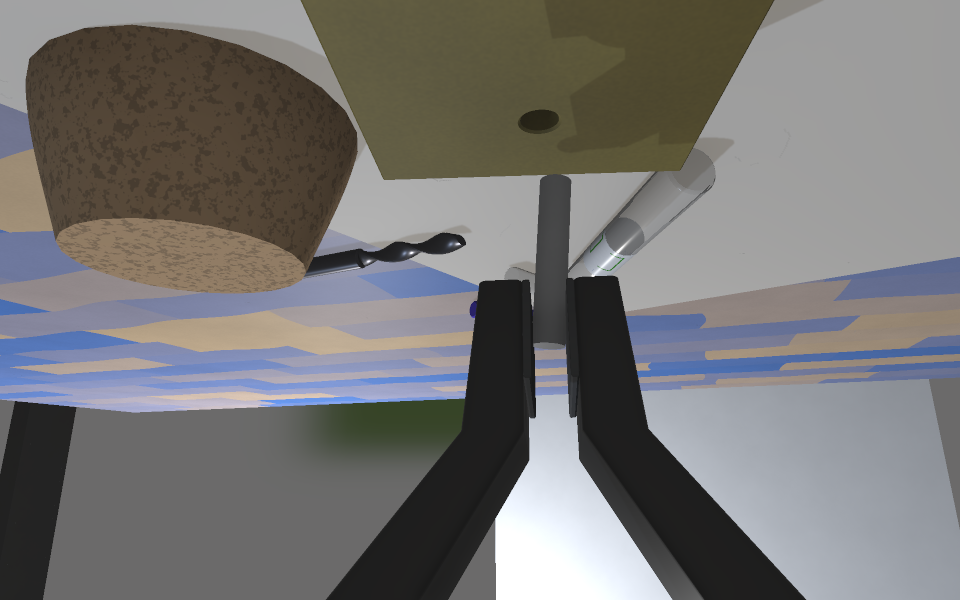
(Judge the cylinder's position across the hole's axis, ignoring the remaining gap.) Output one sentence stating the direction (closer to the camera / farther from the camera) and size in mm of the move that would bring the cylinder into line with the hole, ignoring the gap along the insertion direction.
Move it 9 mm closer to the camera.

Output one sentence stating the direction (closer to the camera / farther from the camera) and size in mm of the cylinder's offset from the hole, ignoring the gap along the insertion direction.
The cylinder is 9 mm farther from the camera.

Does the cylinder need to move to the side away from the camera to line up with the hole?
No

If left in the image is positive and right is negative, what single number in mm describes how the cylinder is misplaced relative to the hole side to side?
-2 mm

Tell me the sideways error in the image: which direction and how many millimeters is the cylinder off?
Right, 2 mm

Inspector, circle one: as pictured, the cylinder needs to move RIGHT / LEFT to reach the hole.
Left

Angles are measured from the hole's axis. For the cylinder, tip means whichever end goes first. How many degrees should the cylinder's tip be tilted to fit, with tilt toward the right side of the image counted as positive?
-4°
